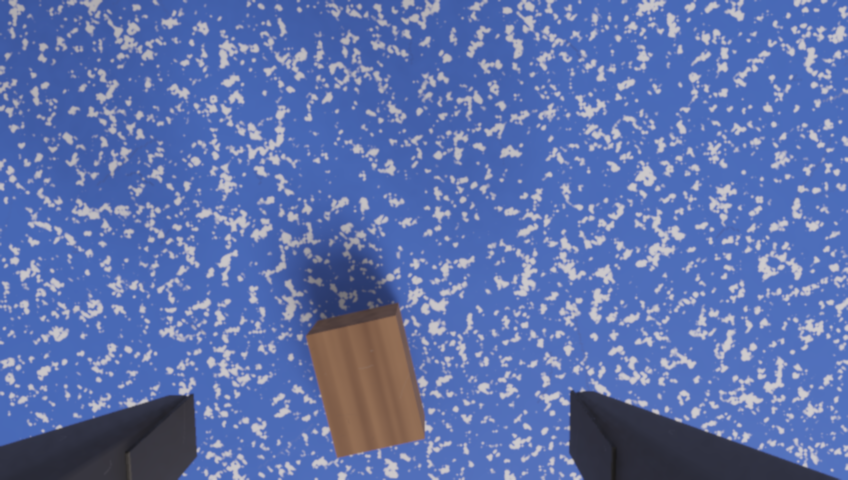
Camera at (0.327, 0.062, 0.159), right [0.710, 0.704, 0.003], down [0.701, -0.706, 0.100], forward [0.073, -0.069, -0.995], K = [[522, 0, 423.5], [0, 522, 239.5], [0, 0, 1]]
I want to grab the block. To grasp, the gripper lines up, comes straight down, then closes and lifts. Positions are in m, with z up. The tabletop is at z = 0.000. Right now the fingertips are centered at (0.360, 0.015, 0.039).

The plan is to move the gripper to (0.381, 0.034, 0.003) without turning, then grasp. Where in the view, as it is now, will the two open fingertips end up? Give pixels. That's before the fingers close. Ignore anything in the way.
(337, 374) and (628, 372)

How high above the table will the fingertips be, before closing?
0.003 m

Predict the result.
A finger hits the block on the way in.
